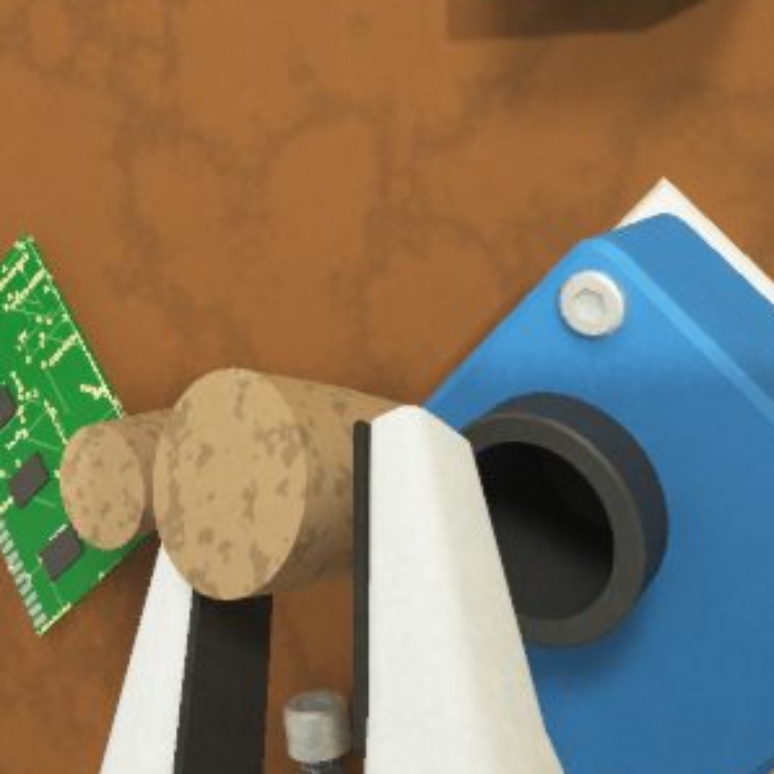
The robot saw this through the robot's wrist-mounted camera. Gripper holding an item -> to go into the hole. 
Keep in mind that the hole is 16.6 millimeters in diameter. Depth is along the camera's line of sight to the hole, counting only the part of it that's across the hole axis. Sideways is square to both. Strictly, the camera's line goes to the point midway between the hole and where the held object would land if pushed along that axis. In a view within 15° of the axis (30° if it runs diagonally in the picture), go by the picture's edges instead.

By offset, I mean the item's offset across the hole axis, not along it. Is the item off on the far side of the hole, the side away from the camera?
Yes
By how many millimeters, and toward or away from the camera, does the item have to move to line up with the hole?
3.7 mm toward the camera.
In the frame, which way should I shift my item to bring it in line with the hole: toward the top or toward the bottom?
bottom
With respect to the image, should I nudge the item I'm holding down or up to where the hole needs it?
down
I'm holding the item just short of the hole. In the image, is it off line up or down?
up
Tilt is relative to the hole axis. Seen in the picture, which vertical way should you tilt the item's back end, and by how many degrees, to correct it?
Down, 18°
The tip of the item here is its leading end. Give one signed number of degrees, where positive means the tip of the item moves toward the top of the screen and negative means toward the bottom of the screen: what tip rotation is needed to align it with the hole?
18
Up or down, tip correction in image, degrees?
Up 18°
